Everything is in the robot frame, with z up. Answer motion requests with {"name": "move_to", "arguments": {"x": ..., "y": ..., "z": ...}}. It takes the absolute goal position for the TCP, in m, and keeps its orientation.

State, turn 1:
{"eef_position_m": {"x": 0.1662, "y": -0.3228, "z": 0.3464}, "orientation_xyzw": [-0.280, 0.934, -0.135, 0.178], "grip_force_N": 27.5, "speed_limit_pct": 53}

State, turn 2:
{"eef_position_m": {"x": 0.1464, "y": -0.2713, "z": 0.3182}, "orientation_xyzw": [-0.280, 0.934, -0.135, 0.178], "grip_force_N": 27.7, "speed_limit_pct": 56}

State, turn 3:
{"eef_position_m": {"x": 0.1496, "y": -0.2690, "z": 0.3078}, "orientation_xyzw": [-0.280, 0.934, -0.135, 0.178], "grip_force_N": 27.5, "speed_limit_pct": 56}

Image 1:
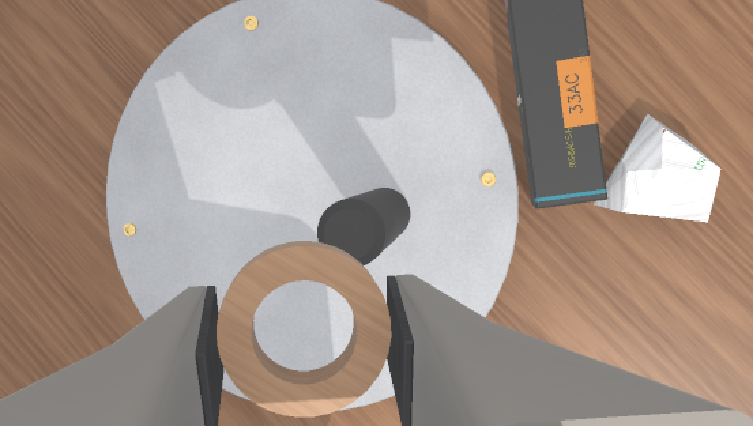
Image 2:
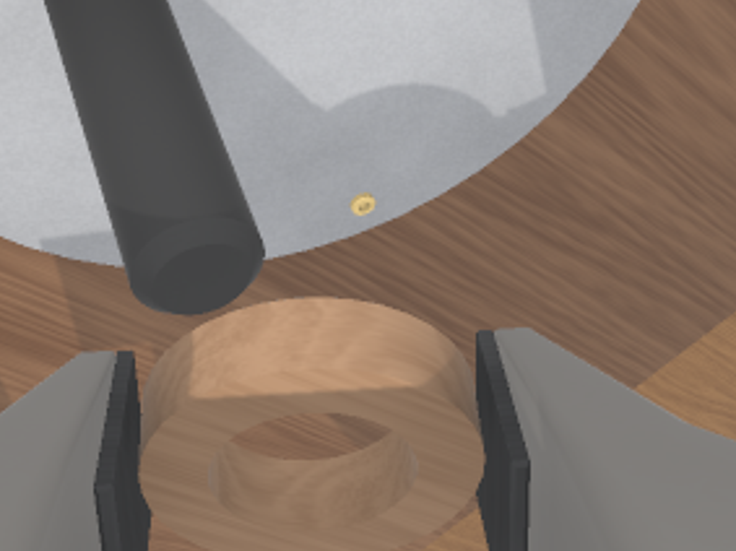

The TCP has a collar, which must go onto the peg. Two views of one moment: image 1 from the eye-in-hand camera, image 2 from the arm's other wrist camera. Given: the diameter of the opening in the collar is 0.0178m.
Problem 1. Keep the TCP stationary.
{"name": "move_to", "arguments": {"x": 0.1496, "y": -0.2690, "z": 0.3078}}

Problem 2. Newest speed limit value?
56%
